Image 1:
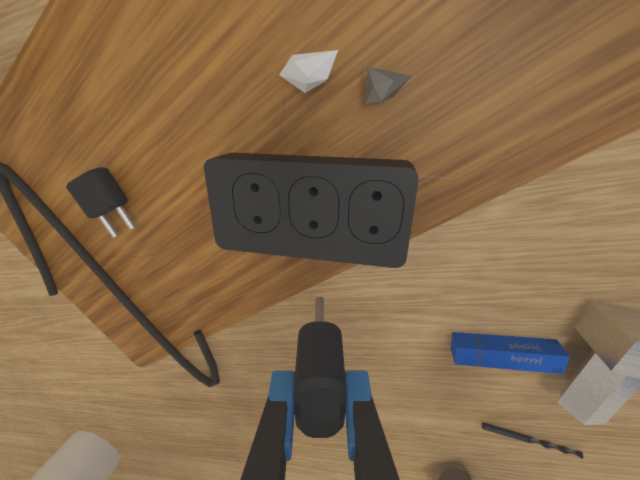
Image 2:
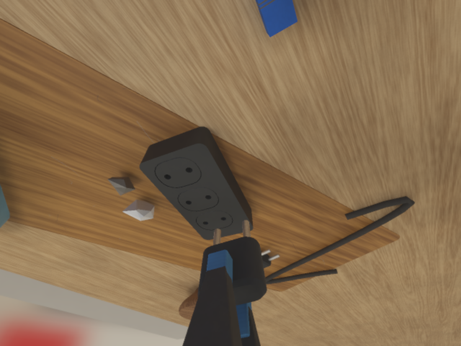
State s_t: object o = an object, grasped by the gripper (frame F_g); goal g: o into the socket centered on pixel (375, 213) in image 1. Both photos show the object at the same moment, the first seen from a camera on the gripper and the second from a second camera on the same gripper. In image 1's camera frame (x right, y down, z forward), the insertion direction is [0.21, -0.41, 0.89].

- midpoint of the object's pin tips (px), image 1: (320, 315)
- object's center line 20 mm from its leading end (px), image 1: (320, 351)
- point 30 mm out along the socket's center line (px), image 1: (372, 236)
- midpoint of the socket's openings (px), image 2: (178, 173)
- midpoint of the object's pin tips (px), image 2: (231, 226)
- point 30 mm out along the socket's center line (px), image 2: (169, 204)
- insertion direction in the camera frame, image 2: [0.00, -0.67, 0.74]
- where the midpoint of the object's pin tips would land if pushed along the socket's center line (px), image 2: (231, 178)
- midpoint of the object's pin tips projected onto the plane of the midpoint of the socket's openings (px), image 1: (335, 268)

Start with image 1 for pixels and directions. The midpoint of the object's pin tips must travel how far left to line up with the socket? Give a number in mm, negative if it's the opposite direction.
-14.1

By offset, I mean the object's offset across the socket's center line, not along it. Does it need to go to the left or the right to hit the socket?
right

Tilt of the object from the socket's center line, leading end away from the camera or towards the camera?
towards

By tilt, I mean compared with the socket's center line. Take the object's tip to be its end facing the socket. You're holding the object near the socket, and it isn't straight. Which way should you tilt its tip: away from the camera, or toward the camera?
away

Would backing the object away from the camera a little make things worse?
Yes

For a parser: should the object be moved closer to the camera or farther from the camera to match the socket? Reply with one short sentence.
It should be moved closer to the camera.

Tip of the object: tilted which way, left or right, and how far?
13° to the left
